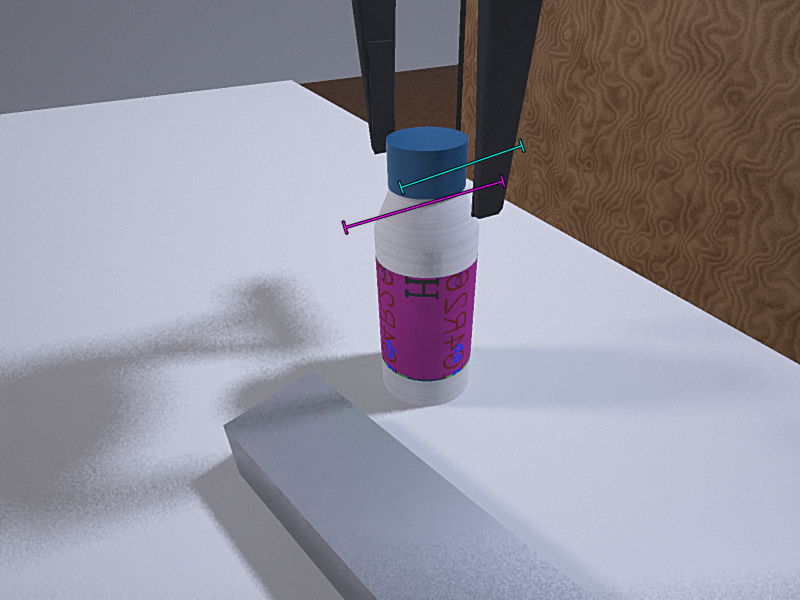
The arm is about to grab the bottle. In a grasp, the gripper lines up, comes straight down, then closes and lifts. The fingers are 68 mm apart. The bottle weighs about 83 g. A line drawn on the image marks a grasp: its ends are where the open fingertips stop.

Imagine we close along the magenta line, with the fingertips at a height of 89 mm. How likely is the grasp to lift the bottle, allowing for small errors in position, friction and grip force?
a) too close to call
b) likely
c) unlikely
b
